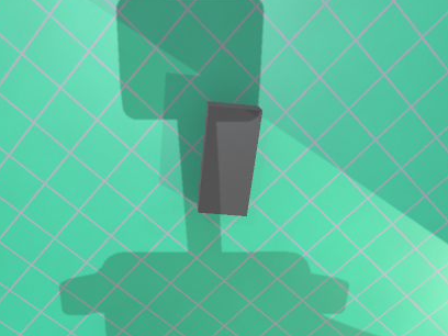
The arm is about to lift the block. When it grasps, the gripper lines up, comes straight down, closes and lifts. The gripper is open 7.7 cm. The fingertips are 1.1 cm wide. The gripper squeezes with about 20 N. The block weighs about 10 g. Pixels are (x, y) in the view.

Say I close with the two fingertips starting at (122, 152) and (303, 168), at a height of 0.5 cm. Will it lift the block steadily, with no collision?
Yes.
